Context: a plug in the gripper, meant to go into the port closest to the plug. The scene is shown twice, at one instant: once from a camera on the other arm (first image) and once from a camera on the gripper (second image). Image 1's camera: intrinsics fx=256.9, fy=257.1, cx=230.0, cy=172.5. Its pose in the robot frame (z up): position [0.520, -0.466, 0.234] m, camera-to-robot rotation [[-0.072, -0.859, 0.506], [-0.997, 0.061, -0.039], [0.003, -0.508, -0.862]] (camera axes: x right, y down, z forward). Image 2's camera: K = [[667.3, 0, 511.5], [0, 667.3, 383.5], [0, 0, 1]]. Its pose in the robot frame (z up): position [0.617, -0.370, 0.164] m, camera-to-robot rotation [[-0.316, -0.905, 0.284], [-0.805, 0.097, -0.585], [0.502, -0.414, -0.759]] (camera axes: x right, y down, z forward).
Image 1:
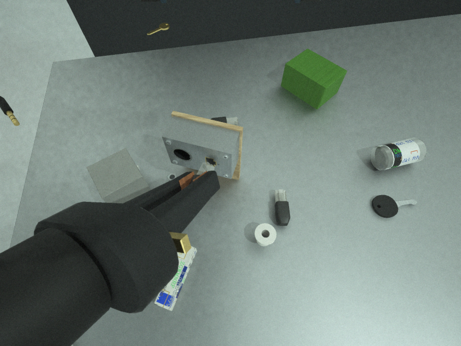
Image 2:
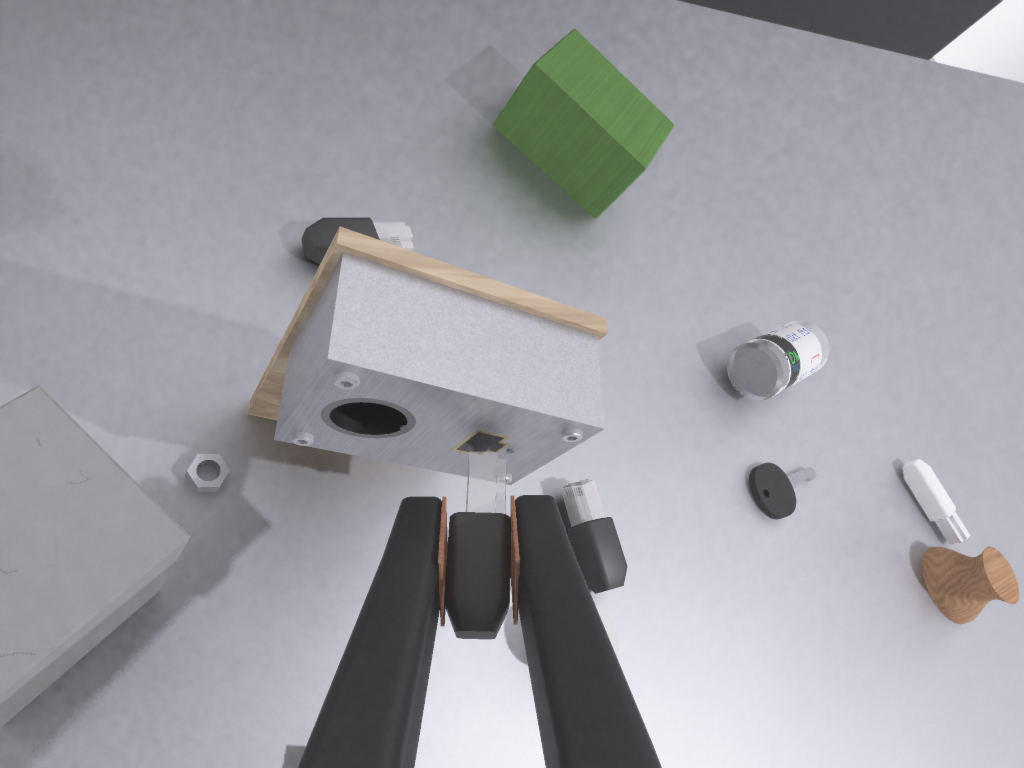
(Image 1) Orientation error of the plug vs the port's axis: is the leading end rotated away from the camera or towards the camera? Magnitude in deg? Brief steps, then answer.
If it were straight, the plug would be seen about 61° from end-on
It's seen about 60° from end-on
Its rear end leans 61 - 60 = 1° towards the camera, so its leading end points away from the camera
=> 1 degree away
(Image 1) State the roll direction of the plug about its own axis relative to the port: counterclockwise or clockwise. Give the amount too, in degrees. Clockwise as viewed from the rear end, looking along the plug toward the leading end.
28 degrees counterclockwise
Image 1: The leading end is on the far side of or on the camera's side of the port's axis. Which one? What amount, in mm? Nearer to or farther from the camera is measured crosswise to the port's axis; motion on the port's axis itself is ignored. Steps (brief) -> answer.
Image 1: leading end at (208, 165), port at (209, 161)
Image 2: leading end at (483, 461), port at (480, 443)
Let g be the gap along the axis, d the offset away from image 1's camera, and s the offset to the right in image 1
s ≈ 0.4 mm
In image 1 it looks 3.7 mm out along the axis: 0.87 g + 0.5 d = 3.7
In image 2 it looks 0.8 mm across the axis (right is positive): -0.68 d + 0.73 s = 0.8
Solving: g = 4.7 mm, d = -0.7 mm
=> 0.7 mm to the camera's side
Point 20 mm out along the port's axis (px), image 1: (202, 179)
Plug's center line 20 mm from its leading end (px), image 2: (479, 544)
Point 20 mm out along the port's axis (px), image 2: (478, 524)
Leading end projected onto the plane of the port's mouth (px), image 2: (483, 443)
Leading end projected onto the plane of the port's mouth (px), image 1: (210, 161)
